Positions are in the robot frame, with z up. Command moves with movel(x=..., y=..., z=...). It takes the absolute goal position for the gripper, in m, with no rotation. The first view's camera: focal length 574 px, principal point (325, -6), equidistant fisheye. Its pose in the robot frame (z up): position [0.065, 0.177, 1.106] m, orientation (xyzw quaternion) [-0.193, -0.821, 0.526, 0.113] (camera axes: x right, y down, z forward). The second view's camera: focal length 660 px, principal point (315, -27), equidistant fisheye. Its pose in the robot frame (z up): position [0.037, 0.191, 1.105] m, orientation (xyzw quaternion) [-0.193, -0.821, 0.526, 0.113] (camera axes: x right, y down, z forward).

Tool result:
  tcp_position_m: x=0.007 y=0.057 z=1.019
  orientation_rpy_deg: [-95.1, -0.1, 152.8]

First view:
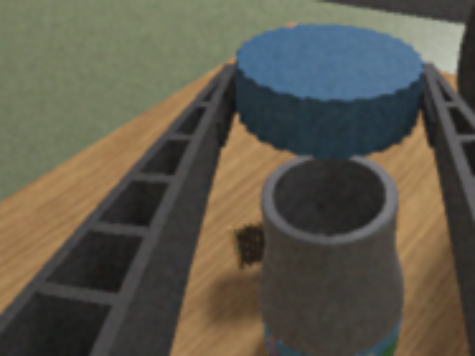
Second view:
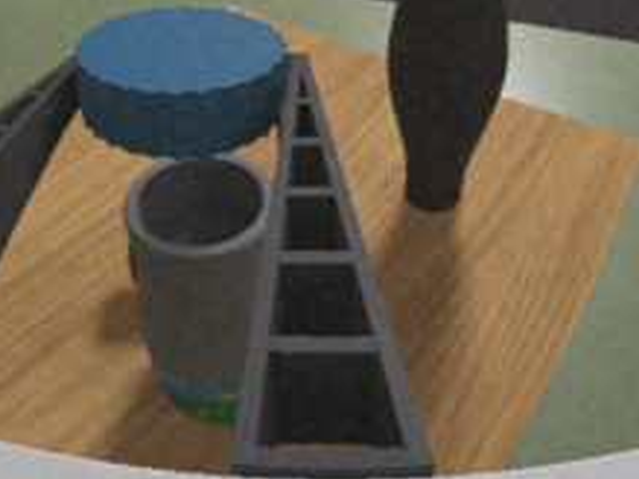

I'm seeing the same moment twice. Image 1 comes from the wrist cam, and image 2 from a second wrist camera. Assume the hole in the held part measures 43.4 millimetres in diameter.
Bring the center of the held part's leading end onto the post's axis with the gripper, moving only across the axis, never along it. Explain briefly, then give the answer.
Now at x=0.007 y=0.057 z=1.019
Move by x=0.000 y=-0.001 z=0.000
x: 0.007 + 0.000 = 0.007
y: 0.057 - 0.001 = 0.056
z: 1.019 + 0.000 = 1.019
Final answer: movel(x=0.007, y=0.056, z=1.019)
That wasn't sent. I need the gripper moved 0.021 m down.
movel(x=0.007, y=0.057, z=0.998)
